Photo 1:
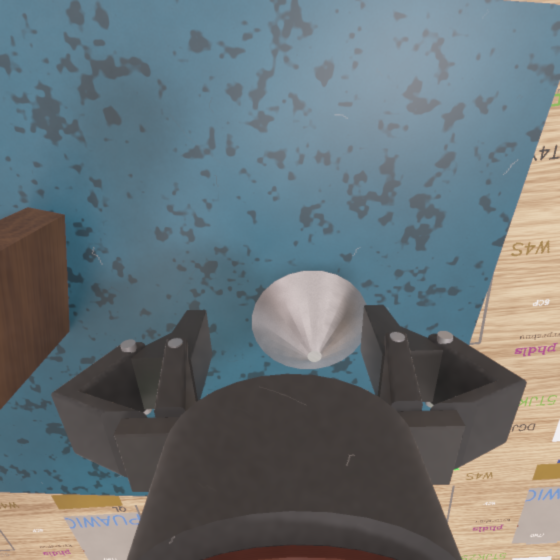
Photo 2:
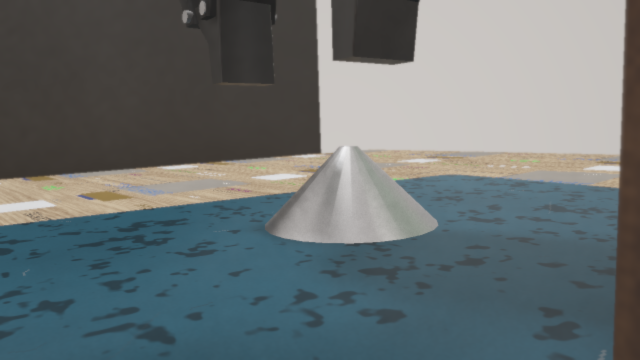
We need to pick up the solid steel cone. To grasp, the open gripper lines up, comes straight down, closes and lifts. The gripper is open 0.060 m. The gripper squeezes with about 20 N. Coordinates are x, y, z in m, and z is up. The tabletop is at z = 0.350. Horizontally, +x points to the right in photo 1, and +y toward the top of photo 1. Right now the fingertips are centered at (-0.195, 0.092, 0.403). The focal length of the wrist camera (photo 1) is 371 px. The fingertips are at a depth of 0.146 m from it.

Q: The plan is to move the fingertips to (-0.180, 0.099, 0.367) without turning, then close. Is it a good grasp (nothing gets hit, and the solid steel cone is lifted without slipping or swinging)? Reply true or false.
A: false
